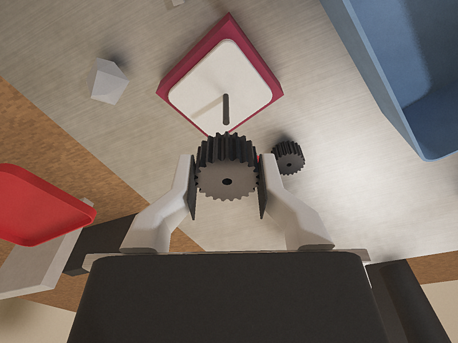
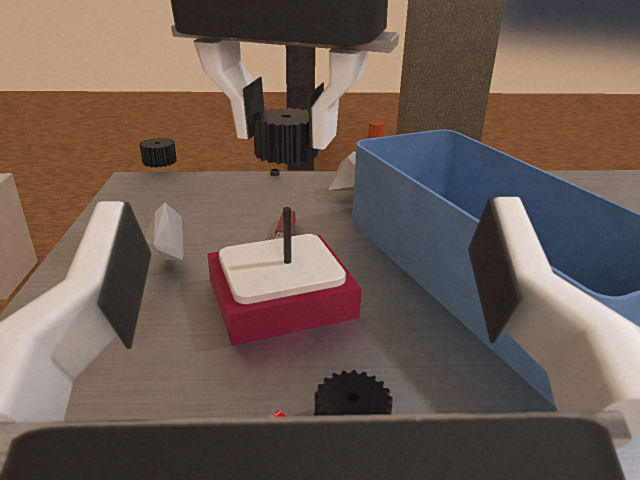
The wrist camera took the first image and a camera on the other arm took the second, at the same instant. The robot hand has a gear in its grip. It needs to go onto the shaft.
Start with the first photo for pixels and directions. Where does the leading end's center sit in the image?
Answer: (226, 155)

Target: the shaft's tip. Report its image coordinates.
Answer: (226, 122)

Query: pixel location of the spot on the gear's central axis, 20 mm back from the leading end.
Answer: (227, 179)

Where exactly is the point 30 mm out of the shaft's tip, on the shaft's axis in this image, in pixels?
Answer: (226, 149)

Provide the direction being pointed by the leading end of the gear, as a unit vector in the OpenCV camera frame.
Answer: [-0.02, -0.73, 0.69]

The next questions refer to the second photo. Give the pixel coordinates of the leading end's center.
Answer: (286, 153)

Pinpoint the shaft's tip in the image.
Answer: (286, 208)

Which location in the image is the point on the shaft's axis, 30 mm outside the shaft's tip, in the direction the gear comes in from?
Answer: (286, 162)

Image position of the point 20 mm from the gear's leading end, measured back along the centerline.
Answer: (286, 119)

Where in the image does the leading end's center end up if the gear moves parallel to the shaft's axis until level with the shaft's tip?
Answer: (287, 208)

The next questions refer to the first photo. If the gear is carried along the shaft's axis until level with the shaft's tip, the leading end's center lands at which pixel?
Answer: (226, 122)

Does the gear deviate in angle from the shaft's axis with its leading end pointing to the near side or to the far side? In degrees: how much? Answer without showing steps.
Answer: far side, 0.2°

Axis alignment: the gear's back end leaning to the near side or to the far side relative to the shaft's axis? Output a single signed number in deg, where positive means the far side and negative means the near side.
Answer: -0.2
